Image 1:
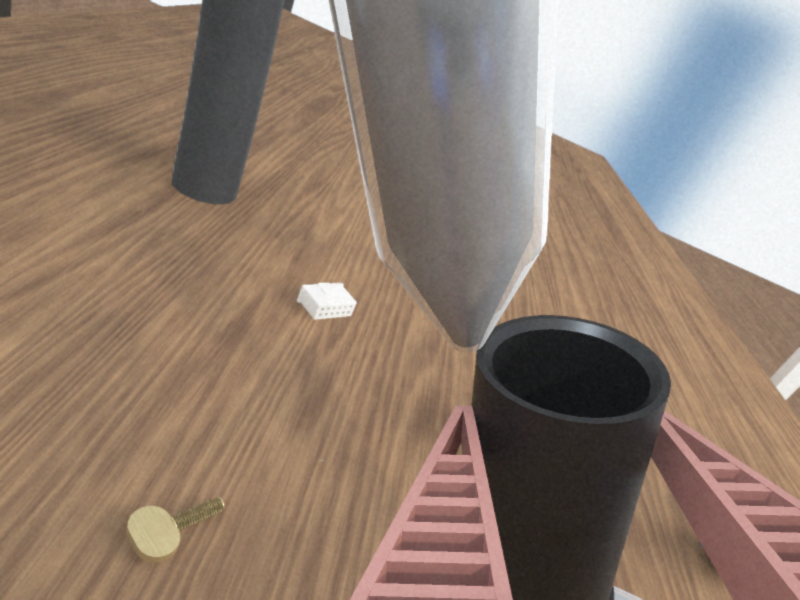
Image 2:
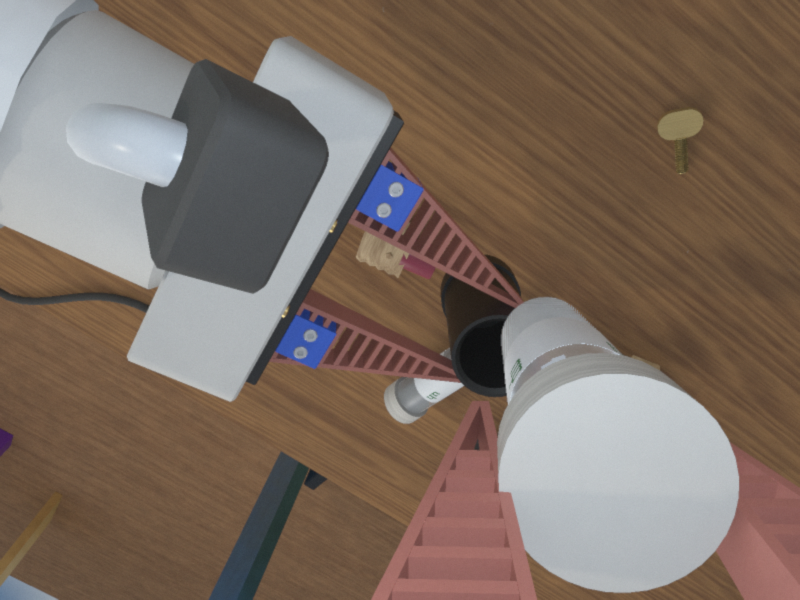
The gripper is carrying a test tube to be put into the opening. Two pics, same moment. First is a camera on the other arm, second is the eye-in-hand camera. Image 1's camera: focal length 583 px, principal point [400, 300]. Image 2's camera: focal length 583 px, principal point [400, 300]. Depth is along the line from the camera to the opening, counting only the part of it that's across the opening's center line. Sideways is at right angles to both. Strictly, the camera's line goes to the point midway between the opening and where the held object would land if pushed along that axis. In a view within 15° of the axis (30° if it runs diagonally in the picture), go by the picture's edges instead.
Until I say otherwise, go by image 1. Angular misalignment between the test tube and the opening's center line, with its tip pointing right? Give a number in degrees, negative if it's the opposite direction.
5

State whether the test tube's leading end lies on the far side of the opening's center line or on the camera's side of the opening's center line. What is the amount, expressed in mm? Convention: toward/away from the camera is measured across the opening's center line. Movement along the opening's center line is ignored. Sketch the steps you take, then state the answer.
Image 1: tip at [467, 339], opening at [570, 361]
Image 2: tip at [538, 326], opening at [497, 357]
Let g be the gap along the axis, d the offset away from image 1's camera, and s the offset to the right in image 1
s ≈ -19.1 mm
In image 1 it looks 0.3 mm out along the axis: 0.84 g + 0.54 d + 0.06 s = 0.3
In image 2 it looks 17.1 mm across the axis (right is positive): 0.49 d - 0.87 s = 17.1
Solving: g = 1.1 mm, d = 1.0 mm
Answer: Far side, 1.0 mm

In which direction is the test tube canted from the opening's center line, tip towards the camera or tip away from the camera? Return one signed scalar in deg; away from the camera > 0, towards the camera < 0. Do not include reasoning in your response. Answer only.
14
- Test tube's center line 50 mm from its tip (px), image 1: [447, 75]
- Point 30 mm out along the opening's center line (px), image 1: [600, 203]
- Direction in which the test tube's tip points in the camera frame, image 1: [0.13, 0.74, 0.66]
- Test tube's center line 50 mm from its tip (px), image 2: [553, 358]
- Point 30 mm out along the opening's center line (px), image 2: [509, 399]
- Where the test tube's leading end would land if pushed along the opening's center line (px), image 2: [537, 324]
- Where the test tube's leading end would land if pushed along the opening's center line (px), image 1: [466, 343]

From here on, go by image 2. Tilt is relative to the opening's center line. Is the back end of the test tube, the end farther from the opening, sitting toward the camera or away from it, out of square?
Toward the camera
